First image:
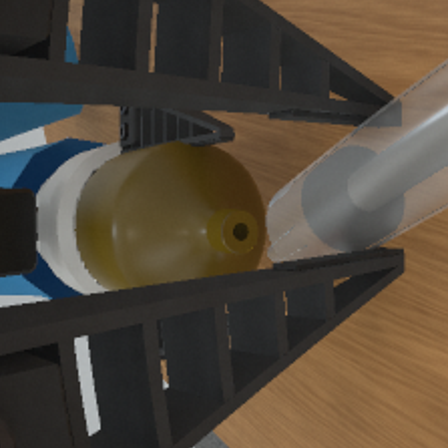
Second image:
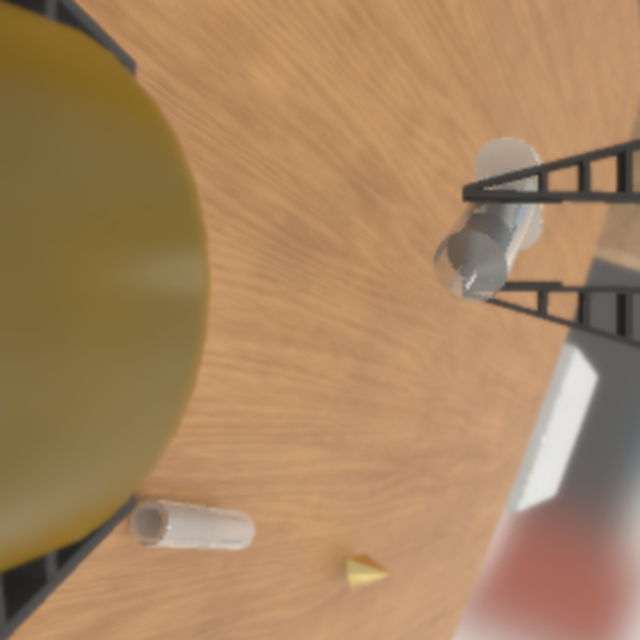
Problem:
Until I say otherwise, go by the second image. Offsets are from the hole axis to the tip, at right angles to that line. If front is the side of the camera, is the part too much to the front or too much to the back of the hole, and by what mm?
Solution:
Too much to the front, 23 mm.
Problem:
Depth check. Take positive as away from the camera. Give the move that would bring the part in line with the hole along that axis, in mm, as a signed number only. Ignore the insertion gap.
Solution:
+23
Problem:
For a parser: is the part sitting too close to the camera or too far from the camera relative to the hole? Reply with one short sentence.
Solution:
It is too close to the camera.
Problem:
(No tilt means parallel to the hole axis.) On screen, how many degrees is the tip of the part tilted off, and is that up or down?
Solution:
21°, down
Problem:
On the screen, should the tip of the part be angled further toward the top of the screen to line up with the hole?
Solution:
Yes
